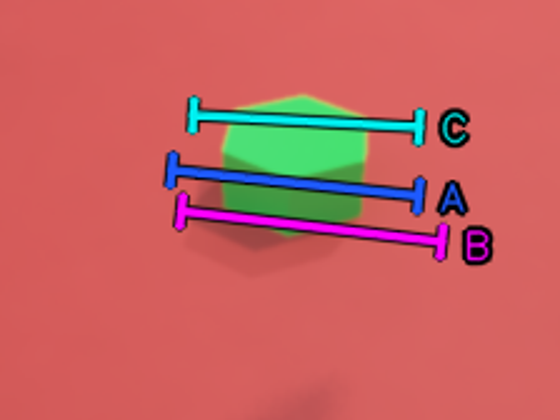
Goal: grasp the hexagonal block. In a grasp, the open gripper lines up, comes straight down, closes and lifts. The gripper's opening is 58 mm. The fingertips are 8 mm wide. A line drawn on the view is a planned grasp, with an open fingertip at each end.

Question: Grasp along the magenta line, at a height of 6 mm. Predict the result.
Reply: A finger catches its edge, and pushes it aside.
